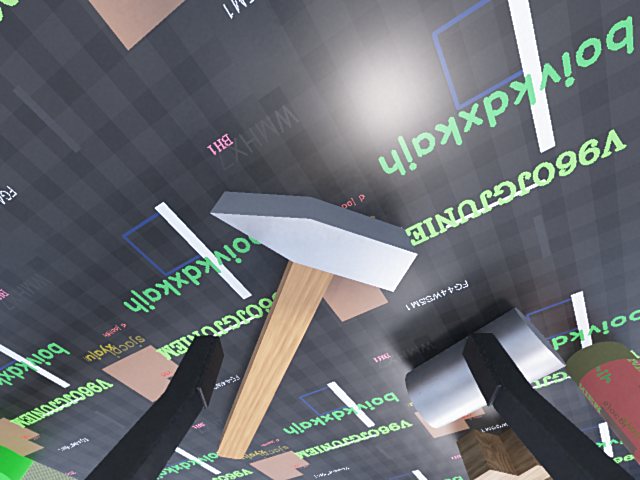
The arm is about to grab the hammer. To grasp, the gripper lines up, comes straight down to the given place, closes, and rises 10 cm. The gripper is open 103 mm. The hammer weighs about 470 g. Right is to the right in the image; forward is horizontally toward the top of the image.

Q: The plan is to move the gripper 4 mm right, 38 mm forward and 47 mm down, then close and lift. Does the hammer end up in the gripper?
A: No.
